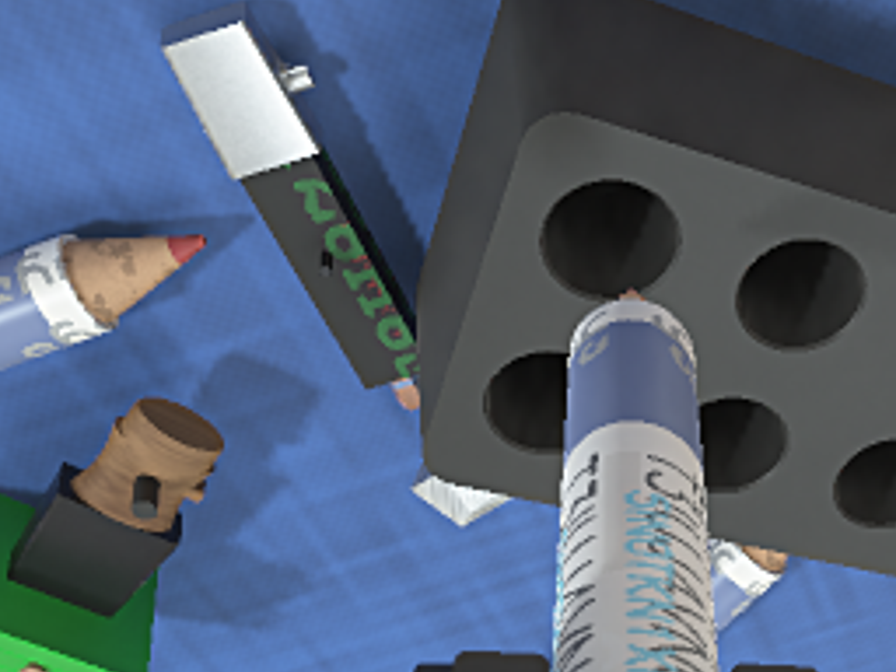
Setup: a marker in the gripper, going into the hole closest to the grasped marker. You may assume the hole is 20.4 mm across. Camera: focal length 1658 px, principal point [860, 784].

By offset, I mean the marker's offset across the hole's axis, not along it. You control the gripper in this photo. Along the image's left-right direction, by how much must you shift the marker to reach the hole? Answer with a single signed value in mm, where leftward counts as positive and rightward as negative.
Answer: +2 mm
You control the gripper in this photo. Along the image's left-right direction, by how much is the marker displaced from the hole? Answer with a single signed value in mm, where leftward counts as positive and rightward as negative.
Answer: -2 mm
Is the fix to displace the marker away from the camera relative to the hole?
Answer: Yes
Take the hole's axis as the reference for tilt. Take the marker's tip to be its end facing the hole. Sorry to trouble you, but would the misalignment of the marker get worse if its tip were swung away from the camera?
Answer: Yes
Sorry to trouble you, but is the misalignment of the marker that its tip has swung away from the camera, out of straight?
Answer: Yes
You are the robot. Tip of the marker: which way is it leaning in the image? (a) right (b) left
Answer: a
